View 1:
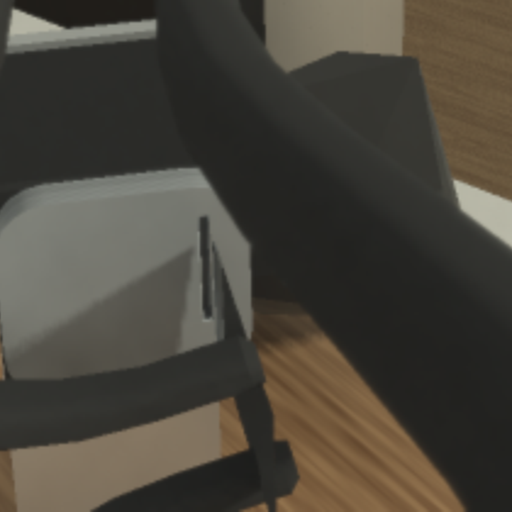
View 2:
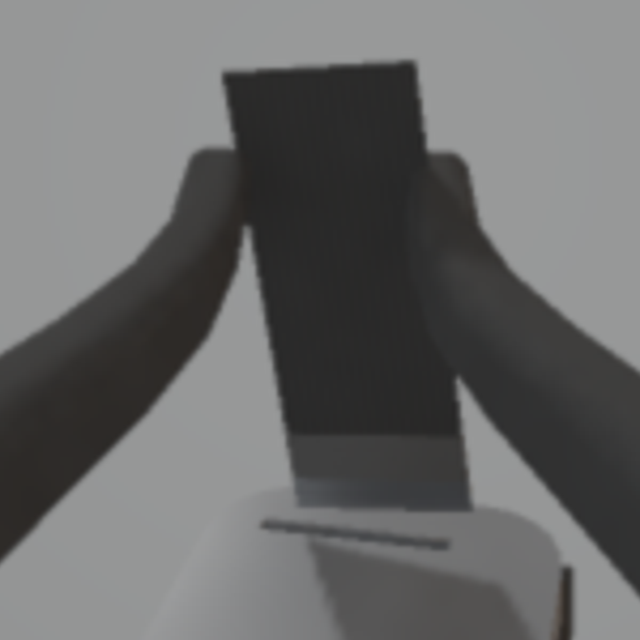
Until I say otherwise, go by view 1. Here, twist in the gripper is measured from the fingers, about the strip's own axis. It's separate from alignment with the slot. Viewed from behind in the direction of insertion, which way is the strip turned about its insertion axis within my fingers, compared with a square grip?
Clockwise
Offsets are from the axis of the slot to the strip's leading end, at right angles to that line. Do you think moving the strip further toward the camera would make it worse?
No
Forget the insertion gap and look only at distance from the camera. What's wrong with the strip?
Too far from the camera.
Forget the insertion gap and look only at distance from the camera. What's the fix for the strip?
Move it toward the camera.
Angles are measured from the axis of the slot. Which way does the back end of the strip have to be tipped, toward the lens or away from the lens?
Away from the lens
